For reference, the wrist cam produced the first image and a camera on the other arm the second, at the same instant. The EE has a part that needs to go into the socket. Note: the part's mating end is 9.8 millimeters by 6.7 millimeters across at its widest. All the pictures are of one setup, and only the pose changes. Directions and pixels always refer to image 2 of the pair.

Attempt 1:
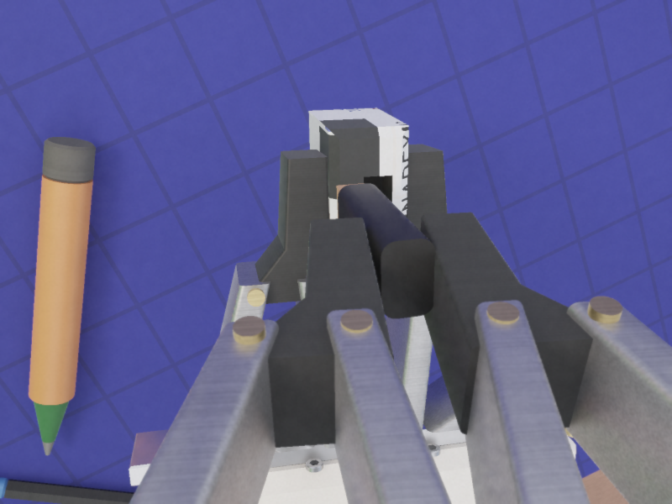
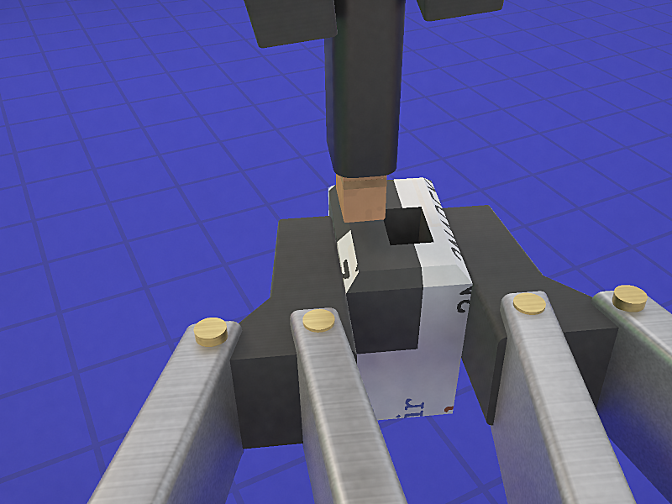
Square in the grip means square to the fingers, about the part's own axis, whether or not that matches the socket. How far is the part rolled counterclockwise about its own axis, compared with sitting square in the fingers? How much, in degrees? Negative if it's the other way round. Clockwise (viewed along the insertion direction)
1

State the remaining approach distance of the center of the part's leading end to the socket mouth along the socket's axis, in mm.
4.9 mm

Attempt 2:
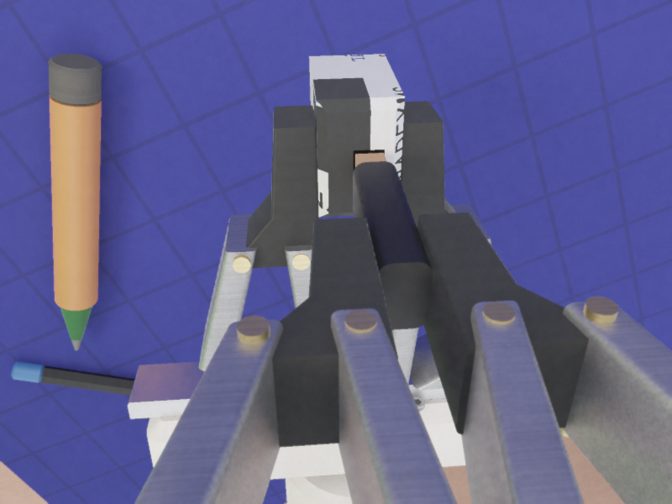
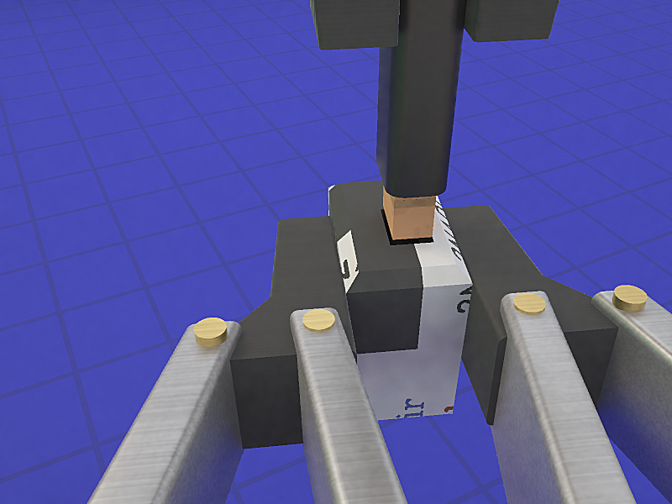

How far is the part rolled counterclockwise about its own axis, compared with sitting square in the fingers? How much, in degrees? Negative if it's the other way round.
0

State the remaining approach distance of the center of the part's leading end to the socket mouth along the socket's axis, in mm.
0.7 mm

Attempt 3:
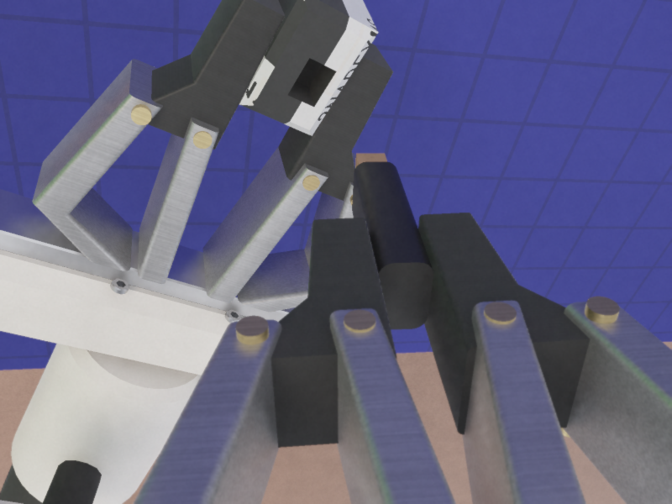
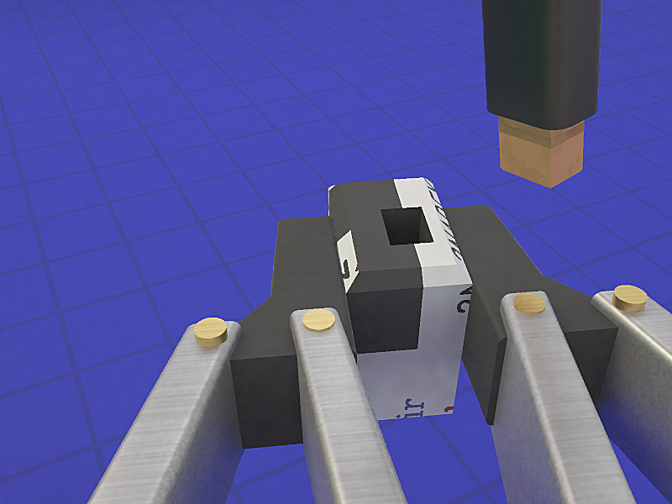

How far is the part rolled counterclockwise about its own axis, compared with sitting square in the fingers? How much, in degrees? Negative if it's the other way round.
-2

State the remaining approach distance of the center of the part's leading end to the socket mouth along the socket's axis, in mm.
14.4 mm

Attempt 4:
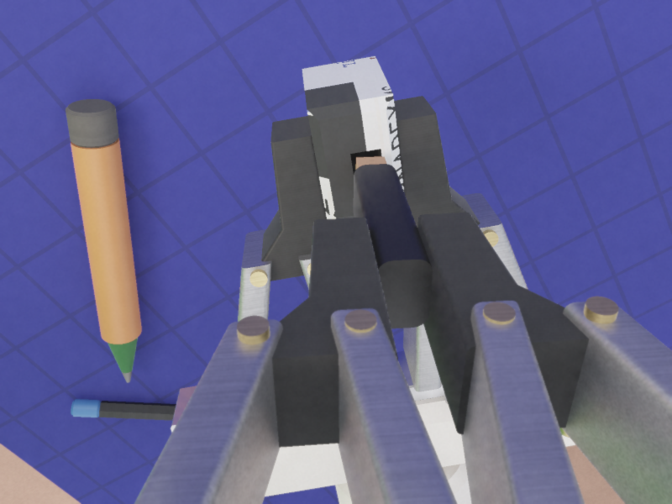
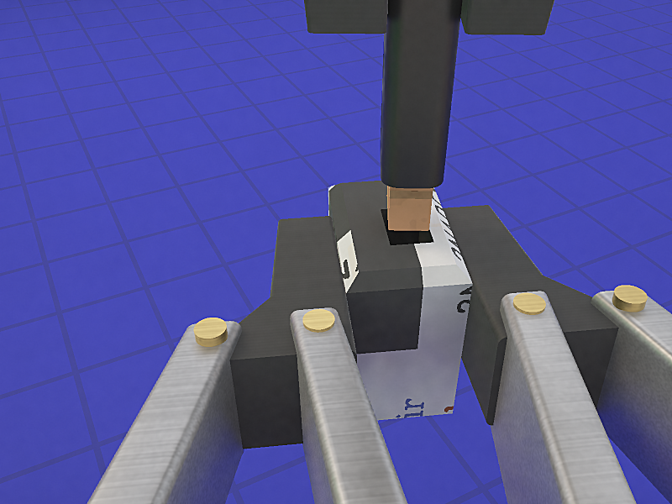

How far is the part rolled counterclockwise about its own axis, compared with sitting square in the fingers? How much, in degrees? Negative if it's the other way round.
0

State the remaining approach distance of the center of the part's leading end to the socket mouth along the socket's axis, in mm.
2.3 mm

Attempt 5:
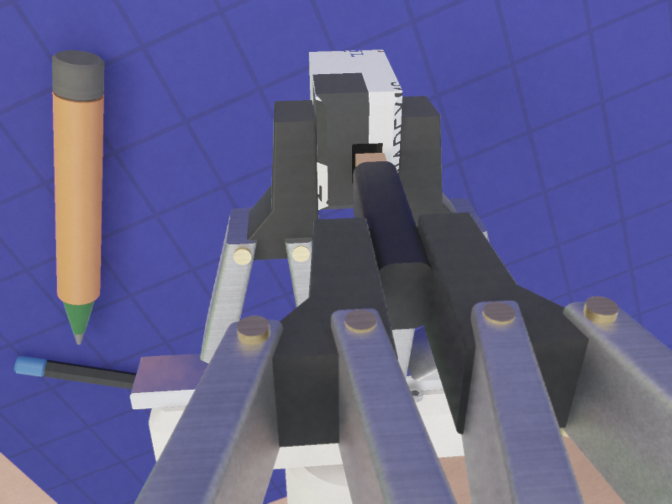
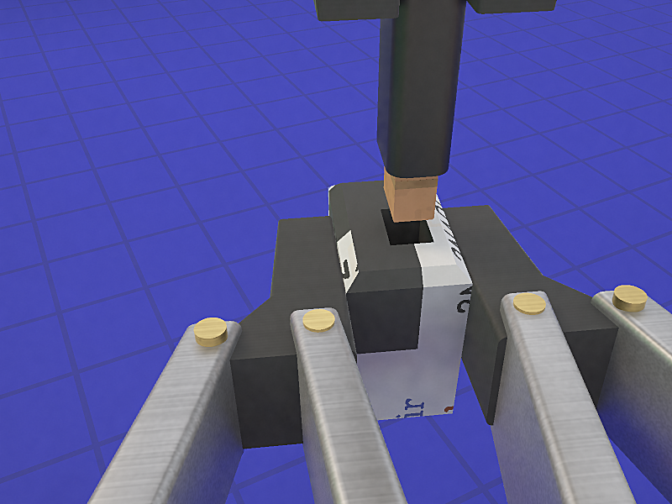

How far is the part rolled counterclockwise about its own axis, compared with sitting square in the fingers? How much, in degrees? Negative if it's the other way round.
0

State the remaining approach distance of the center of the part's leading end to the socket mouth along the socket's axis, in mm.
4.3 mm

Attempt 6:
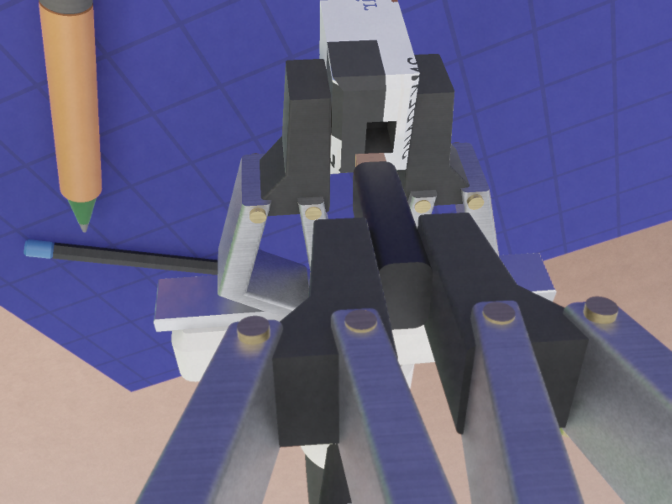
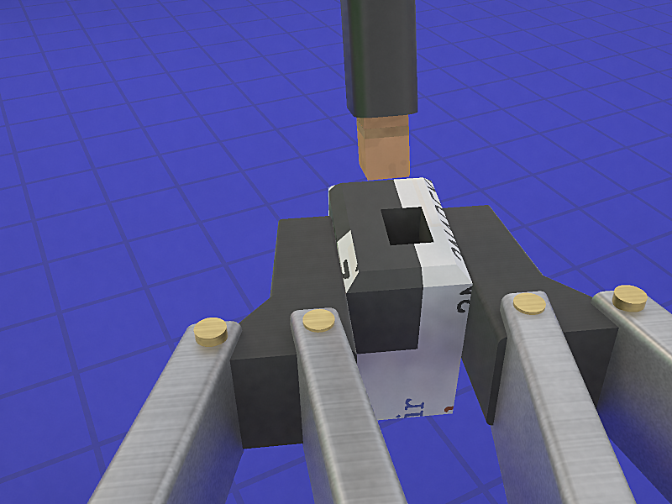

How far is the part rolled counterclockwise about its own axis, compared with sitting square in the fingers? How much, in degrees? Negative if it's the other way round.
0

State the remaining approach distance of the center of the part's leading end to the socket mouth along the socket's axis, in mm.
11.2 mm
